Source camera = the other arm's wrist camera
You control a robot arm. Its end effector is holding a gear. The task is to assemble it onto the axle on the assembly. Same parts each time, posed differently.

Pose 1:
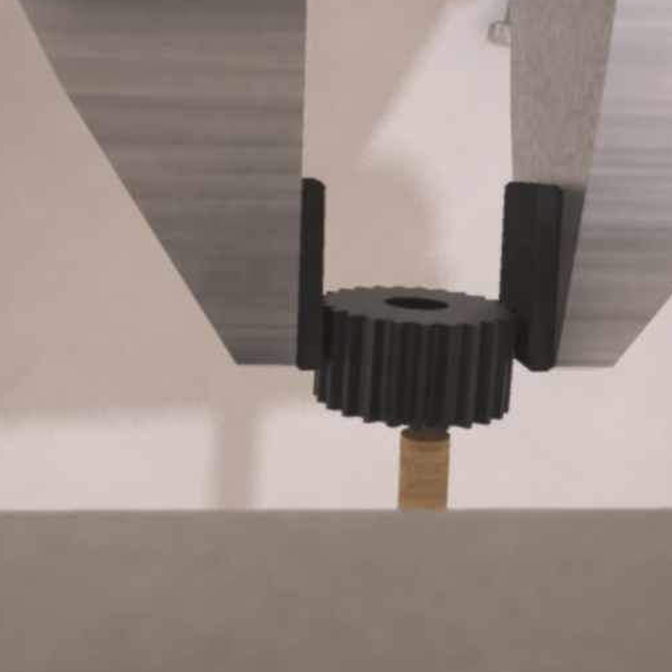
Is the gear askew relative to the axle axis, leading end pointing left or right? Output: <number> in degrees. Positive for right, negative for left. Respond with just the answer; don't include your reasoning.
-1.5

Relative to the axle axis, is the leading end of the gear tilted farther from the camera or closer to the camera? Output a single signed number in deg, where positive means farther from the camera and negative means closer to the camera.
+0.4
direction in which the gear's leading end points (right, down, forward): [-0.04, 0.98, 0.17]

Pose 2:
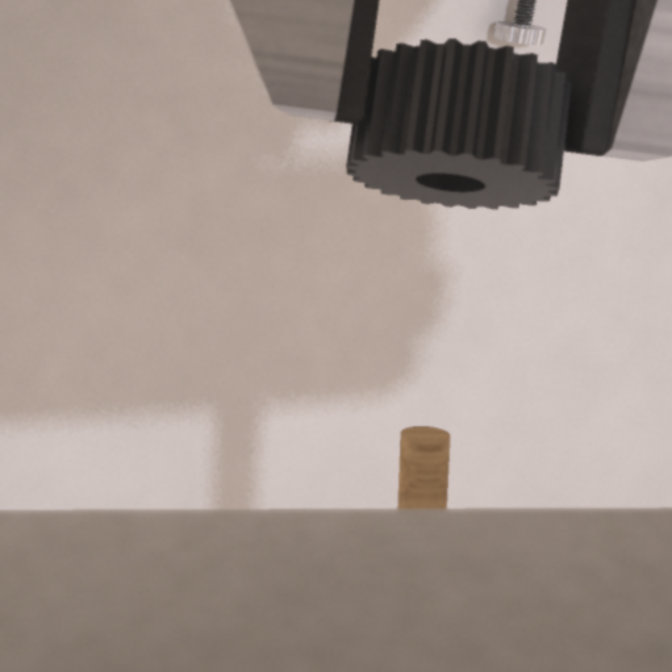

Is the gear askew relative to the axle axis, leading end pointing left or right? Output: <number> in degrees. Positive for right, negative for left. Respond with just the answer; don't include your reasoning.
-4.5

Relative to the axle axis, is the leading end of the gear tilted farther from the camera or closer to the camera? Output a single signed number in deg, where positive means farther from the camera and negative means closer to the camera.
-17.2
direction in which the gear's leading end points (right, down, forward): [-0.14, 0.98, -0.12]

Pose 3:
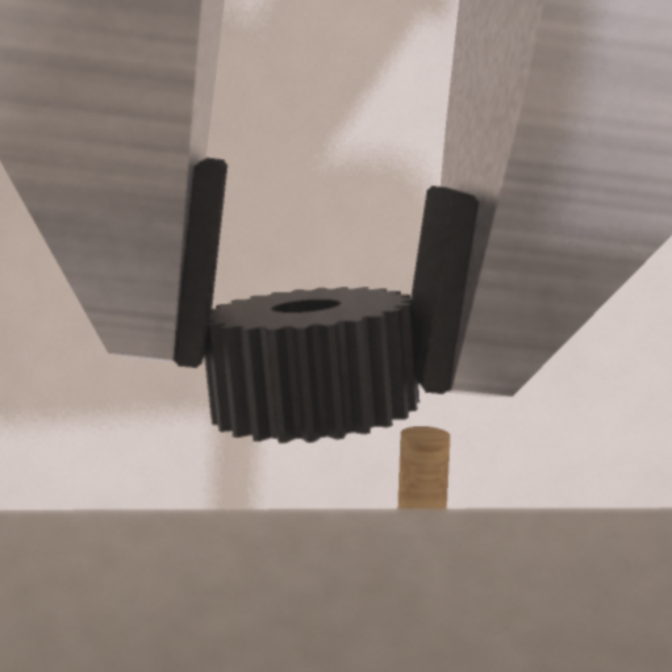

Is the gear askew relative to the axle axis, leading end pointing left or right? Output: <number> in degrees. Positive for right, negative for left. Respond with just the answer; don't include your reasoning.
+6.0
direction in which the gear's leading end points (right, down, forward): [0.09, 0.98, 0.16]

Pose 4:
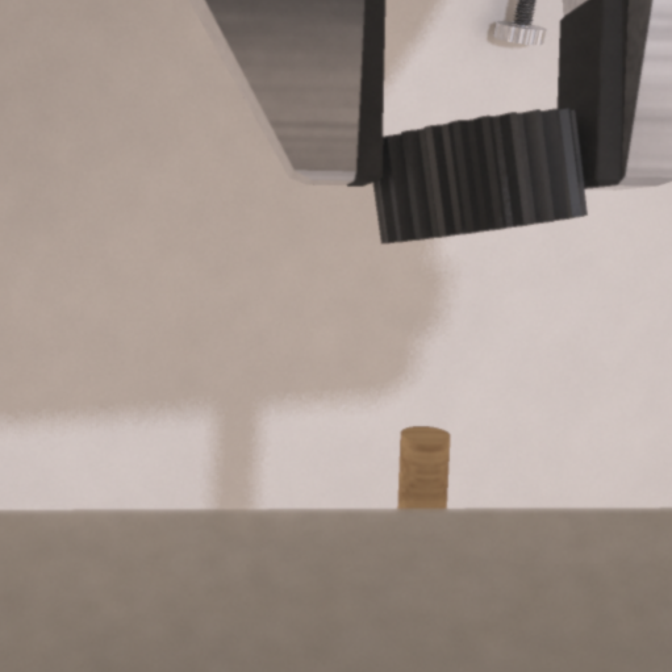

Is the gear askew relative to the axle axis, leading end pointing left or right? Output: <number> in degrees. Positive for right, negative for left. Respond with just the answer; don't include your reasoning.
+10.2

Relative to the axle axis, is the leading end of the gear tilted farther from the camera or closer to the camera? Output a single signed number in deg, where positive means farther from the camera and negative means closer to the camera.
-4.4
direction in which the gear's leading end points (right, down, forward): [0.14, 0.99, 0.06]

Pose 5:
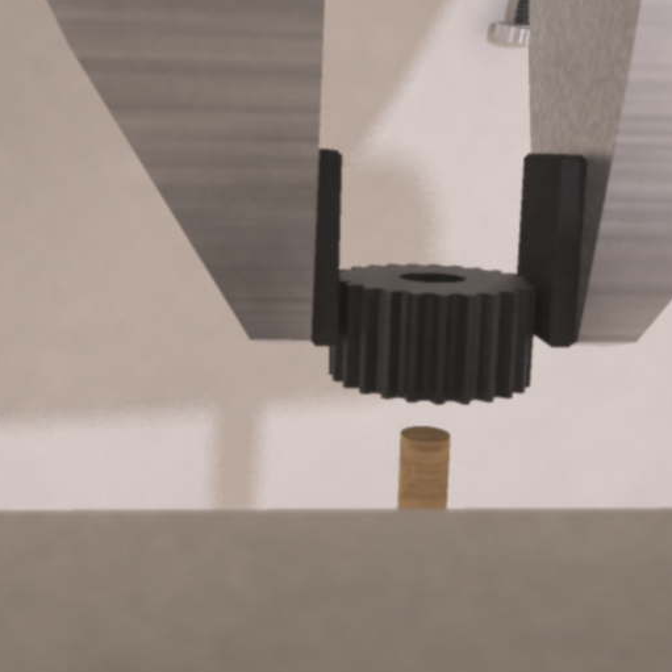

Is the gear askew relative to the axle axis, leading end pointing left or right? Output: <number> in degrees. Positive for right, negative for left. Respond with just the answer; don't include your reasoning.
0.0

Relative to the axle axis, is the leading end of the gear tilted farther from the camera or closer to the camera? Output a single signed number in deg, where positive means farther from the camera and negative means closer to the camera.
0.0
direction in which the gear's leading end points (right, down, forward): [-0.02, 0.99, 0.16]

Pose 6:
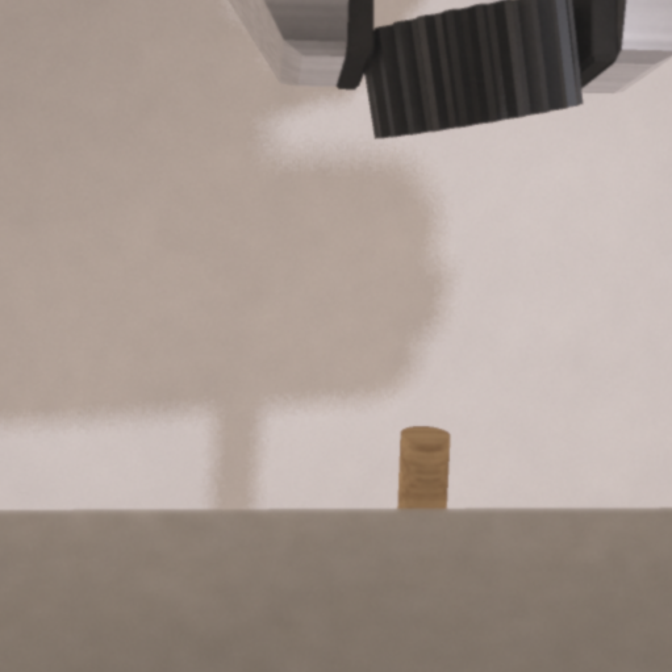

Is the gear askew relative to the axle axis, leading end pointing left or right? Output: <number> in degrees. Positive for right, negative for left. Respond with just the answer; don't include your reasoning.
+10.5

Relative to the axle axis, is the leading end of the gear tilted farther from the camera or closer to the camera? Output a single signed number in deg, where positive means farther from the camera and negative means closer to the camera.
+3.3
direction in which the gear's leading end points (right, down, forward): [0.17, 0.97, 0.19]
